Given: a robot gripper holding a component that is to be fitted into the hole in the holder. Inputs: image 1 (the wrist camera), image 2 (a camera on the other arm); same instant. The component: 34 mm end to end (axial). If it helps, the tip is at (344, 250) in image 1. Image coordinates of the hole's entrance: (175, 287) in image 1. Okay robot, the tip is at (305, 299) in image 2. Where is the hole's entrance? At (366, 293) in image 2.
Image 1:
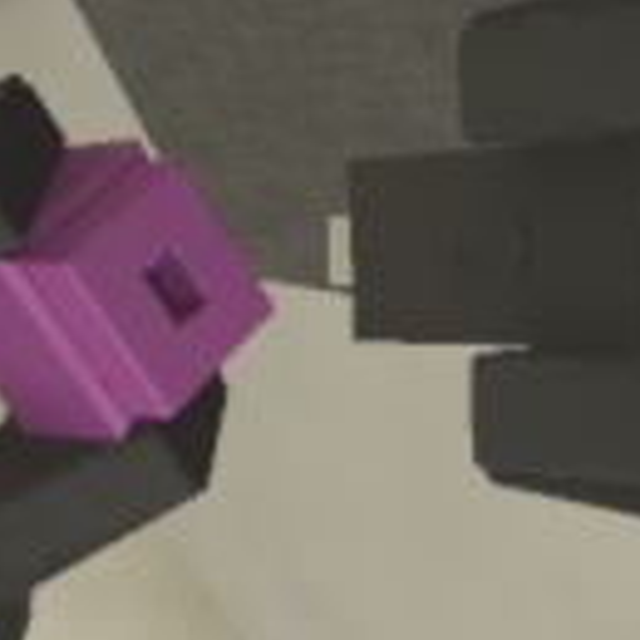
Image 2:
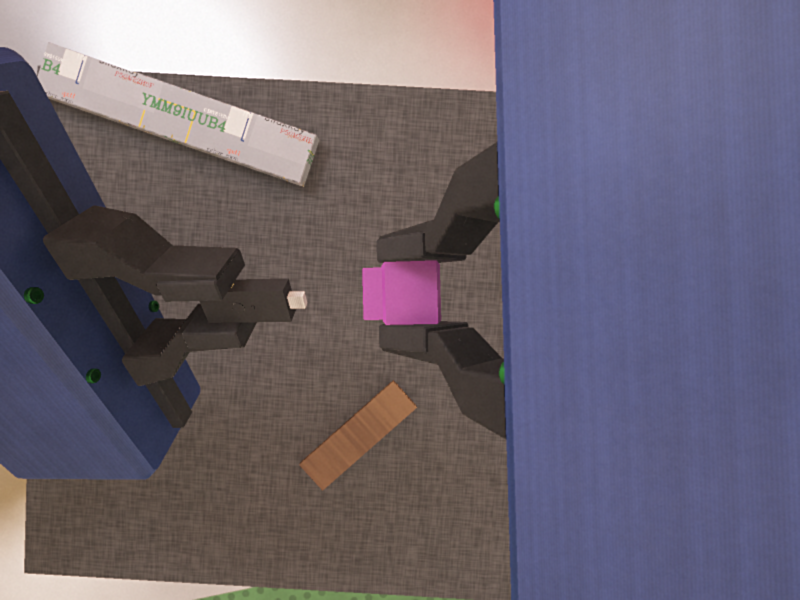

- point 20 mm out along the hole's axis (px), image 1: (326, 283)
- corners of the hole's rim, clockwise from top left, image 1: (142, 273), (172, 246), (208, 300), (179, 328)
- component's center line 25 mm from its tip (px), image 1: (583, 244)
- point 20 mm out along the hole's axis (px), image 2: (306, 295)
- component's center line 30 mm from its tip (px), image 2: (219, 301)
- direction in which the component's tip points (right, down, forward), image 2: [1.00, -0.02, -0.08]
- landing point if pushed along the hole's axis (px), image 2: (367, 298)
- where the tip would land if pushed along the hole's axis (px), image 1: (183, 257)
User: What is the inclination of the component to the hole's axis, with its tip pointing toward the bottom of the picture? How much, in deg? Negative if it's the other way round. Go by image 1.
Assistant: -1
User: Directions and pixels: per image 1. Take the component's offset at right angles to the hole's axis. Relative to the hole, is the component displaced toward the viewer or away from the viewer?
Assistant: Away from the viewer
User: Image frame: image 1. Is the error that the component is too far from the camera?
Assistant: Yes
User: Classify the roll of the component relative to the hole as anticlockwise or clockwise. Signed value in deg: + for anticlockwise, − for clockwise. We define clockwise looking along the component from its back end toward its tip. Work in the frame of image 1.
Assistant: -36
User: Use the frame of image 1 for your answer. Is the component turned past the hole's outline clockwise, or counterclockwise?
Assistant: clockwise
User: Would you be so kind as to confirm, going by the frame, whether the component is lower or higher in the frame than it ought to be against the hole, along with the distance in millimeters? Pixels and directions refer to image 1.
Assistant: Higher, 2.4 mm
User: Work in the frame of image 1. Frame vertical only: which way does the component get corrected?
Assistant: Toward the bottom
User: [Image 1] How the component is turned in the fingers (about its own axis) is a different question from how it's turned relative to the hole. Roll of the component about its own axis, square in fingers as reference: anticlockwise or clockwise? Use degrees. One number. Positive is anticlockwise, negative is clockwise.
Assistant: 0
